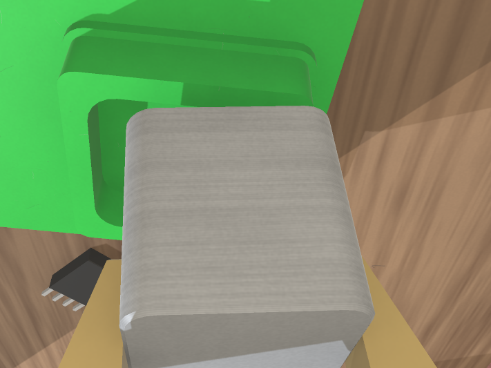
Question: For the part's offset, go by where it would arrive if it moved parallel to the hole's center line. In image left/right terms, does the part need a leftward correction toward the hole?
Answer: Yes
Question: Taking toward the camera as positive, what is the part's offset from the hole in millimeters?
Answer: 9.5 mm
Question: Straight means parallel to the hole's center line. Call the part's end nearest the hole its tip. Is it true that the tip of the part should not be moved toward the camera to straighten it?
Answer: Yes
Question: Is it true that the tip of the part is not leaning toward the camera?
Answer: No
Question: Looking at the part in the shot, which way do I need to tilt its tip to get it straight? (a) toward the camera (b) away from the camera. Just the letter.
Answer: b
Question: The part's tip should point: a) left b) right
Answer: b
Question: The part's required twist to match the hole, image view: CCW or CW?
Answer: CW
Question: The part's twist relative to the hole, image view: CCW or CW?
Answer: CCW
